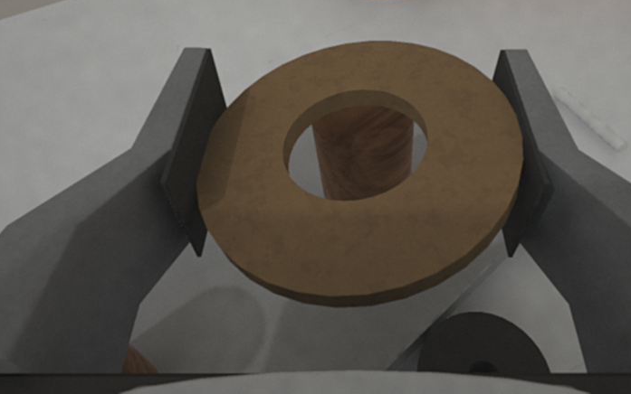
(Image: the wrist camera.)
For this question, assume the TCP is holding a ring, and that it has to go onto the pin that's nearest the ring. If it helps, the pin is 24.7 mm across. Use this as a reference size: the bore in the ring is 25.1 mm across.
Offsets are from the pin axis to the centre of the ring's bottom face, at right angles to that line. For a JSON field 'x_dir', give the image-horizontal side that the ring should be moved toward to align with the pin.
right

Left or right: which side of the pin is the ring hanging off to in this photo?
left

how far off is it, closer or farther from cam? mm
closer, 25.6 mm

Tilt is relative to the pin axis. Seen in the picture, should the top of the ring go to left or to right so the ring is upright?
right
